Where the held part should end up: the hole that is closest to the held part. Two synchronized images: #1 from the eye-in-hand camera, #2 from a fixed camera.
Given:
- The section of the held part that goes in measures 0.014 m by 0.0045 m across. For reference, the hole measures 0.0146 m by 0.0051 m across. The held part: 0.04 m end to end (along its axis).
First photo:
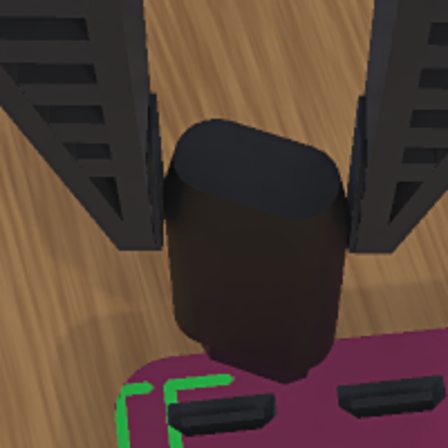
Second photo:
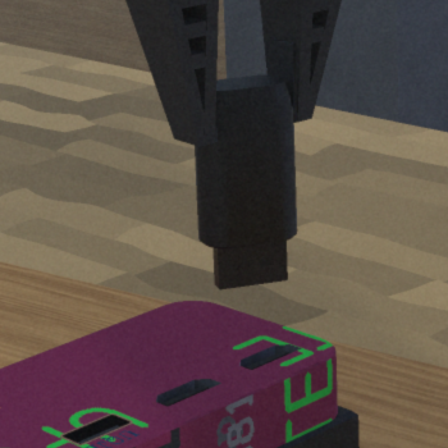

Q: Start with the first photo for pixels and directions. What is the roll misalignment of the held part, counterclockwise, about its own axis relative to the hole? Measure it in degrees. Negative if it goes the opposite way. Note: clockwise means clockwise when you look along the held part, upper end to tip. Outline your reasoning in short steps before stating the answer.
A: Across its tip, its midline runs from (200, 339) to (307, 375)
Matched to the hole, that would run from (197, 363) to (310, 351)
So it's rolled about 27° clockwise
Answer: -27
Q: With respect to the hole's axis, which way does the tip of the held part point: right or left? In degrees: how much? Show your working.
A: Tip at (253, 357)
30 mm back along its center line: (255, 224)
If it were straight, that would be at (255, 224)
The difference has a component of 0.0 px left
At about 9.75 px/mm, that's 0.0 / 9.75 = 0.0 mm
Its upper end leans asin(0.0 / 30) = 0° that way
Answer: 0°
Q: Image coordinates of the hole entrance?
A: (222, 415)
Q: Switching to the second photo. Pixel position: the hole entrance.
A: (267, 355)
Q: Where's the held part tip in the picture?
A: (249, 281)
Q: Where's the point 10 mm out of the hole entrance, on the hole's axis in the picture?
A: (265, 308)
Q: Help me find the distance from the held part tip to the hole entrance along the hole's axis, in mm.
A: 16.6
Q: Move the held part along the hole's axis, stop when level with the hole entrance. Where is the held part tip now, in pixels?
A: (252, 361)
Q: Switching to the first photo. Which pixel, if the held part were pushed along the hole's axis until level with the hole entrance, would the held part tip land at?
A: (253, 413)
